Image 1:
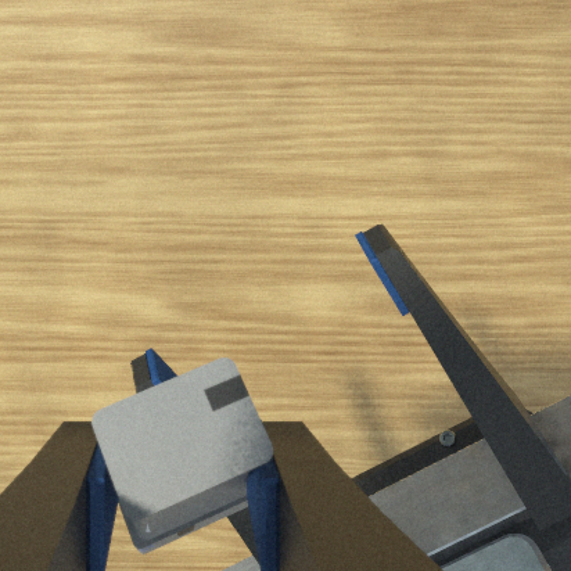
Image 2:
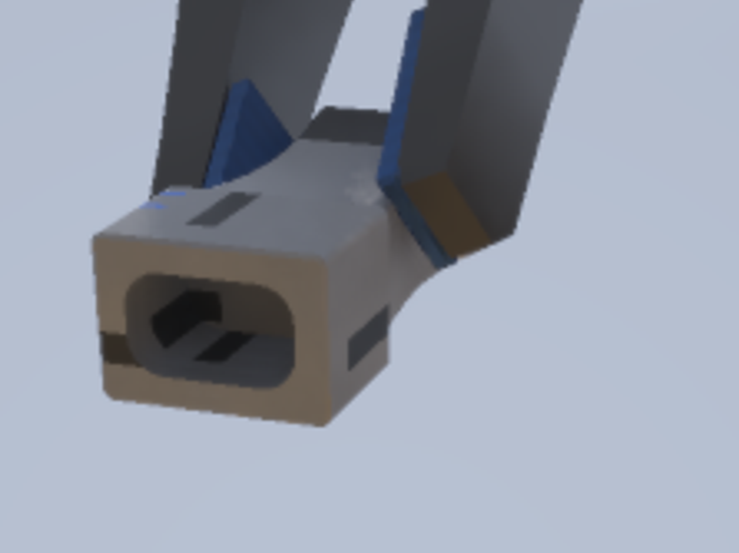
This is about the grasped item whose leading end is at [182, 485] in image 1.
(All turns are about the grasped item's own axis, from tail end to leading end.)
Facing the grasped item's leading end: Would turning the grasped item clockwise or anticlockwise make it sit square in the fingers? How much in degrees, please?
23 degrees anticlockwise
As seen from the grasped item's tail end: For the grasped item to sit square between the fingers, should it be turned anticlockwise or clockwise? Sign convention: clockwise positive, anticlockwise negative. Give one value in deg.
23
